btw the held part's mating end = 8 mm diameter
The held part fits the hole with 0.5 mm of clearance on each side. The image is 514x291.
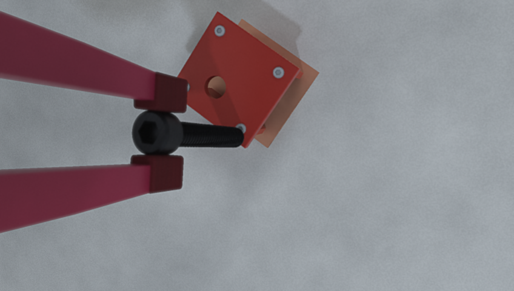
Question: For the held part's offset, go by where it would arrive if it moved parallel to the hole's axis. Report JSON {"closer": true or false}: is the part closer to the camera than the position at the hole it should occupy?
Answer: {"closer": true}

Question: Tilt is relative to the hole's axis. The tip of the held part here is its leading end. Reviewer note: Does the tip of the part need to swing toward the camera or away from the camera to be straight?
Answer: The tip needs to swing 6.7° away from the camera.

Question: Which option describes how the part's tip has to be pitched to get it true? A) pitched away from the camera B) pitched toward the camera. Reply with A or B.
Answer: A

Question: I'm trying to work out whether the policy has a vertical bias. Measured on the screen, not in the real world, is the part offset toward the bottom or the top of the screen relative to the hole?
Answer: Bottom

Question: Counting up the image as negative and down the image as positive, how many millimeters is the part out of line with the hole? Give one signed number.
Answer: +20 mm

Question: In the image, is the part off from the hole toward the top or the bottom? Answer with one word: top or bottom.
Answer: bottom

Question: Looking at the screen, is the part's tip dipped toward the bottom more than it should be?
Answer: Yes

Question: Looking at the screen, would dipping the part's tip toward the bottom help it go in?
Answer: No

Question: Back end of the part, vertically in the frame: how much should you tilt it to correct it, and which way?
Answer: 5.9°, down
